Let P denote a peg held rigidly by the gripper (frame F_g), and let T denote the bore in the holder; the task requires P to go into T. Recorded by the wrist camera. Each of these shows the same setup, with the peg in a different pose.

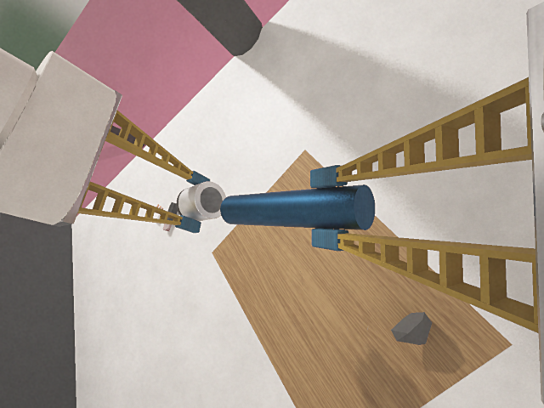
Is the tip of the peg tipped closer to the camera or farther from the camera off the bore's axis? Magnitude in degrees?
3 degrees farther

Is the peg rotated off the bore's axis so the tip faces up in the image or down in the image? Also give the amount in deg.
6 degrees up
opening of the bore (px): (211, 199)

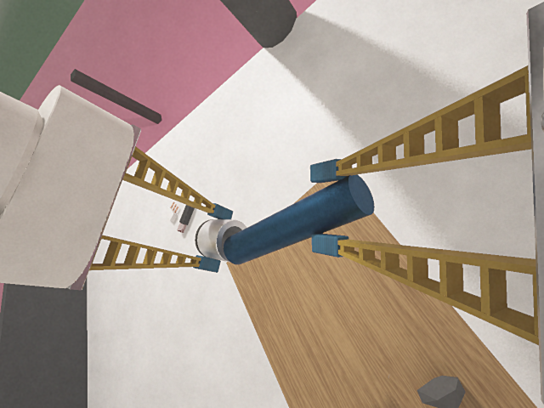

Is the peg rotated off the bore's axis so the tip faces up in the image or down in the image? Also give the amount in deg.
20 degrees down
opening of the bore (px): (234, 240)

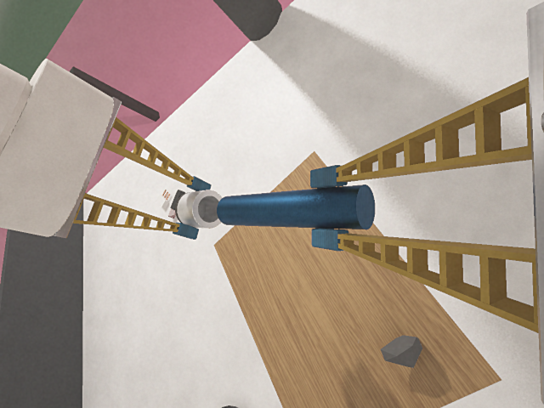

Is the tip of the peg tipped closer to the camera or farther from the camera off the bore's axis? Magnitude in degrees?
3 degrees closer

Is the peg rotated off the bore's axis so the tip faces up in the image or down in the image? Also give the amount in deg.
0 degrees
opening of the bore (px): (210, 209)

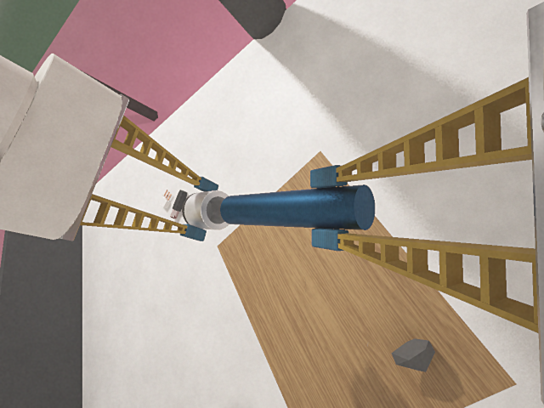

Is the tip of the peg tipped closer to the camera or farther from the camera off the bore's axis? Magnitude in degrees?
0 degrees

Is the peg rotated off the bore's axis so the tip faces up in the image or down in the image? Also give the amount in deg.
0 degrees
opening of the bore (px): (218, 210)

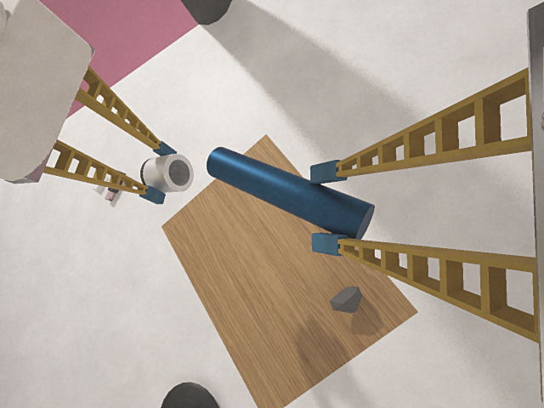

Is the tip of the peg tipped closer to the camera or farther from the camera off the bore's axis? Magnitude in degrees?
6 degrees farther

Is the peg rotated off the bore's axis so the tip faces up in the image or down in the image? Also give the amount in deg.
23 degrees up
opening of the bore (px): (179, 172)

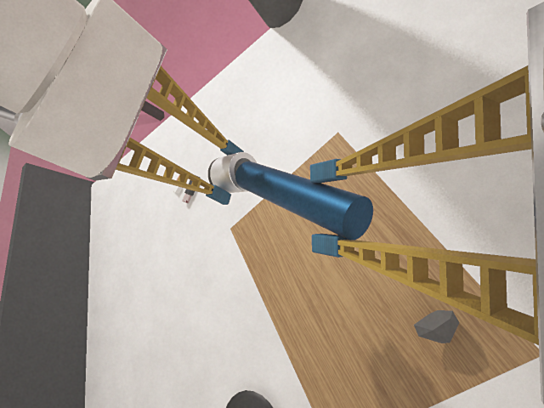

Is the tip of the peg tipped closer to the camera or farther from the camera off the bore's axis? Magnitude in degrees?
13 degrees farther

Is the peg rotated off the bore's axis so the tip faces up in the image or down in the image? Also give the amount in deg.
15 degrees up
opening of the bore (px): (245, 171)
